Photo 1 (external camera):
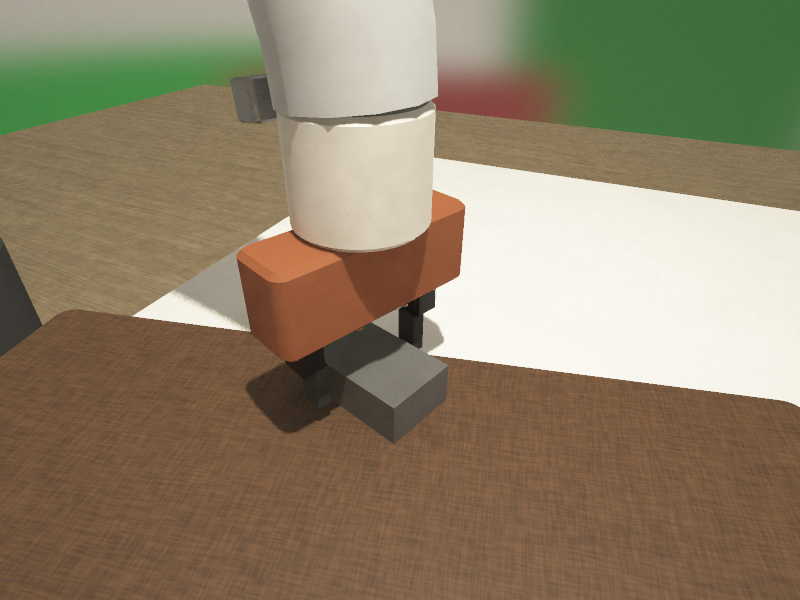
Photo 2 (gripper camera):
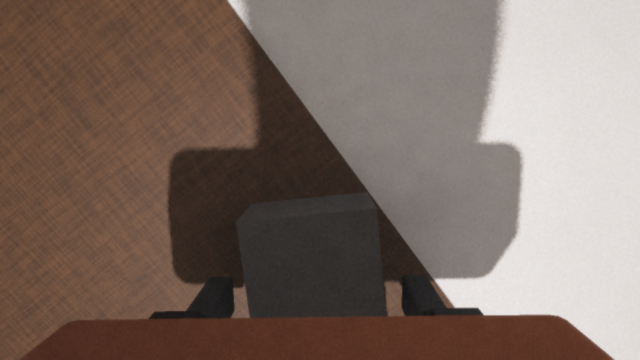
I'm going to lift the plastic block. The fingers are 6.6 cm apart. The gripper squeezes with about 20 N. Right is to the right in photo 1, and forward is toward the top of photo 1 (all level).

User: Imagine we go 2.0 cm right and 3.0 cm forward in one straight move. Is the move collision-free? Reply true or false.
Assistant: false
